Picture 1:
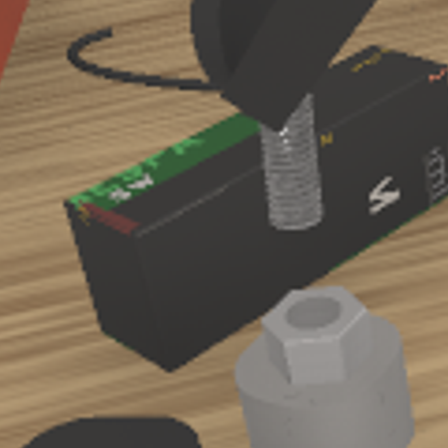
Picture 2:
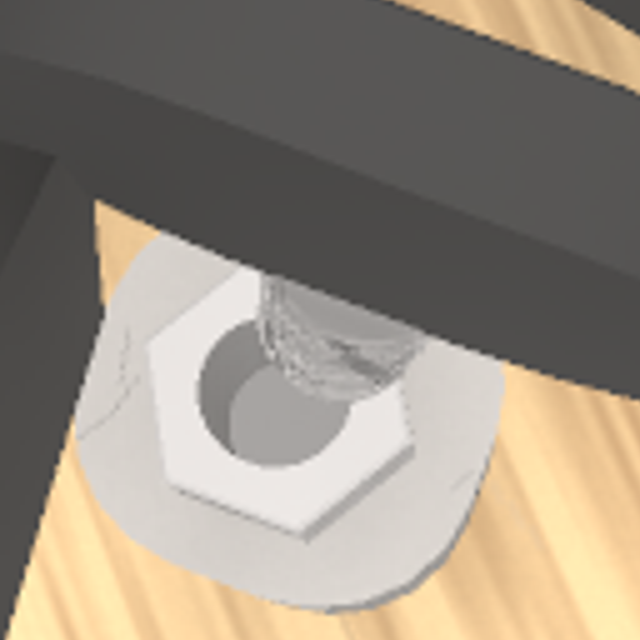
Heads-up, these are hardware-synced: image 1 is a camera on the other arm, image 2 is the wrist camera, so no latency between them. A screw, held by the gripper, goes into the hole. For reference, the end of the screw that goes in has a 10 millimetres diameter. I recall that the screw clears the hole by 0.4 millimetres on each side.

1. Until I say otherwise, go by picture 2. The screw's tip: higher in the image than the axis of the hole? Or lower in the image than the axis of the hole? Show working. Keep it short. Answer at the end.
Leading end at [340, 322], hole at [274, 391]
Gap along the axis ≈ 17.0 mm
Pushed straight in, it lands at [354, 366]
Its miss has a component of 25.7 px toward the top of the picture
Scale that way ≈ 14.1 px/mm
Offset = 25.7 / 14.1 = 1.8 mm
Answer: Higher
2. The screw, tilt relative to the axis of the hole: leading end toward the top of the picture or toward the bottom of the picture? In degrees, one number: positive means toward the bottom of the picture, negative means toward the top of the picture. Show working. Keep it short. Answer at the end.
Leading end at [340, 322]
50 mm back along its center line: [415, 124]
If it were straight, that would be at [260, 62]
The difference has a component of 59.8 px toward the bottom of the picture
At about 27.64 px/mm, that's 59.8 / 27.64 = 2.2 mm
Its top leans asin(2.2 / 50) = 3° that way, so its leading end points toward the top of the picture
Answer: -3
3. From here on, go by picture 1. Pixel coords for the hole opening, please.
[313, 312]
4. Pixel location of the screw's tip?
[296, 218]
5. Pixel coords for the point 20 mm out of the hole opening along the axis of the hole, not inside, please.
[296, 219]
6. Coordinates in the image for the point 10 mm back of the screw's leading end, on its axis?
[291, 168]
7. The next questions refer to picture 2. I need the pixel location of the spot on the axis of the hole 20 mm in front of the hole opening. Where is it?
[244, 342]
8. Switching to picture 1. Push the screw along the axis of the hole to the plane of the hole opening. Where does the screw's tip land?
[311, 296]
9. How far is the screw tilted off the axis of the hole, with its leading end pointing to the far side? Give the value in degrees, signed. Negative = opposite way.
-5
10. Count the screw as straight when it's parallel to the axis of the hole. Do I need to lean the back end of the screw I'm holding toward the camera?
Yes.
